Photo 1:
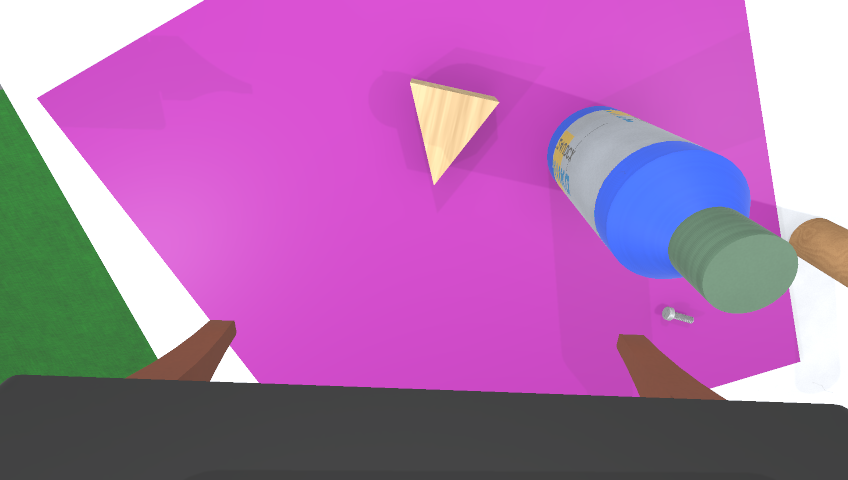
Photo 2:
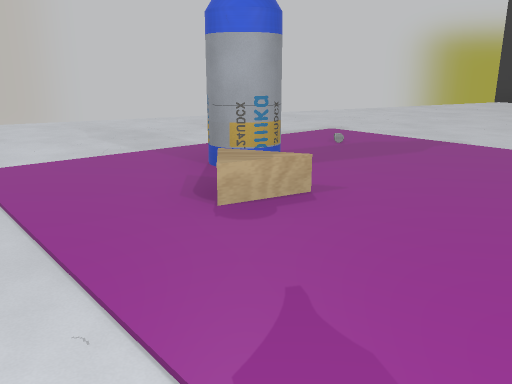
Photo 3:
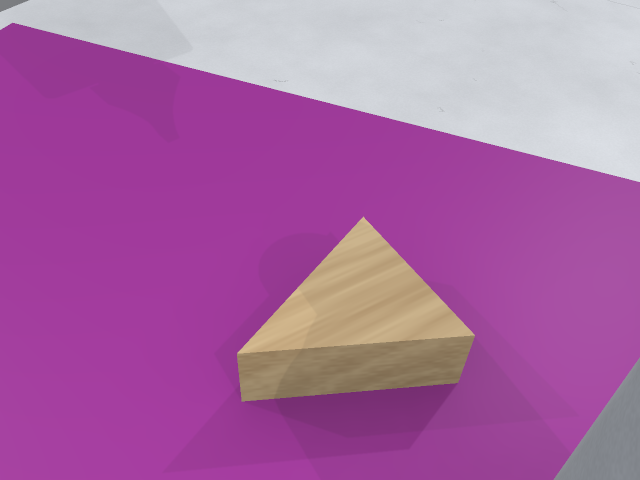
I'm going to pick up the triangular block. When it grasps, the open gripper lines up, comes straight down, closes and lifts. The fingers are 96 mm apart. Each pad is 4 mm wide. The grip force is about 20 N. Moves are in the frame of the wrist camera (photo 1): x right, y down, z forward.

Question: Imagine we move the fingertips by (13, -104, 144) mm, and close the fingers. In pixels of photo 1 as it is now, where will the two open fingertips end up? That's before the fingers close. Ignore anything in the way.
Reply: (363, 95) and (532, 100)

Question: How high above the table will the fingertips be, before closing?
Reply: 13 mm

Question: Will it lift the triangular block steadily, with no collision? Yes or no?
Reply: Yes
